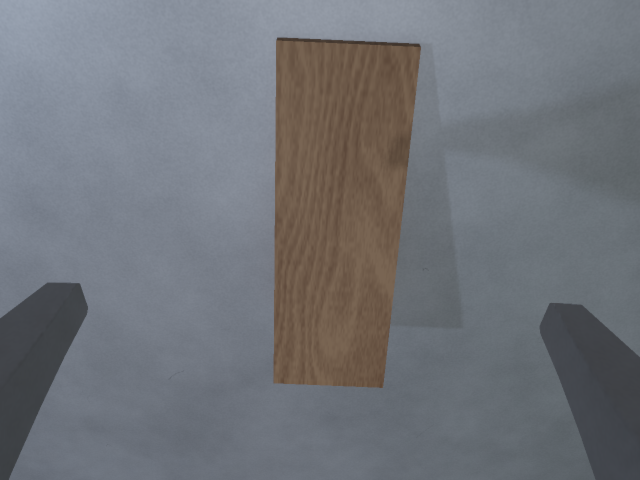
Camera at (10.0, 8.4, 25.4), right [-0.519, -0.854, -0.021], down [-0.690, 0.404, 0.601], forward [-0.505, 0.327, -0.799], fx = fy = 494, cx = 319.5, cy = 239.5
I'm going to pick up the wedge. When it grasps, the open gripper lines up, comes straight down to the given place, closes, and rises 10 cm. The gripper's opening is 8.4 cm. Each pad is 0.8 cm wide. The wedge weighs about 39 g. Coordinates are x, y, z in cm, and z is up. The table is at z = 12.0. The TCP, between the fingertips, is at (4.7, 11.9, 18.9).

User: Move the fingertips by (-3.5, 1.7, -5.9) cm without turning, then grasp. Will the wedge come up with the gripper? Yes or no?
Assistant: Yes
